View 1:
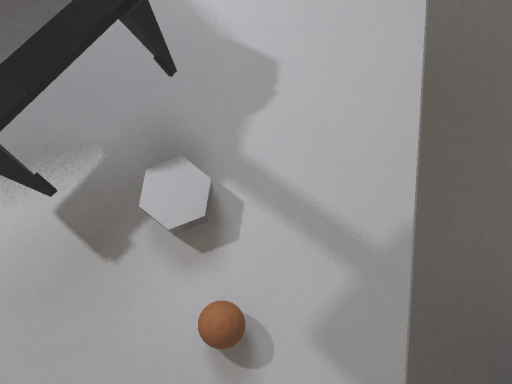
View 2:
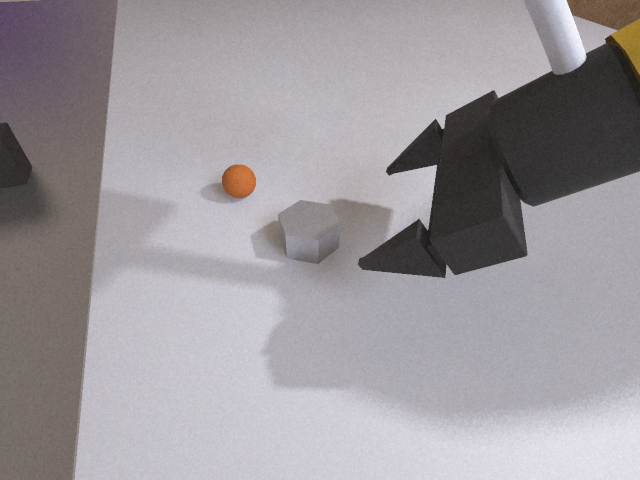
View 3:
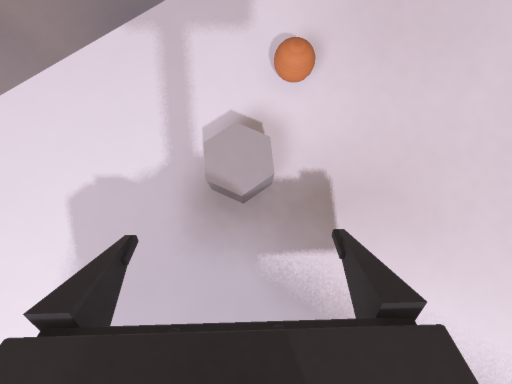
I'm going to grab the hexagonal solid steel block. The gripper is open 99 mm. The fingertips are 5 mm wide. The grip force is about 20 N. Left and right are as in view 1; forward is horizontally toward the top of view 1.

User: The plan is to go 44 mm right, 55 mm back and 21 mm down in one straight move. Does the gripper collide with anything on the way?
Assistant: No.
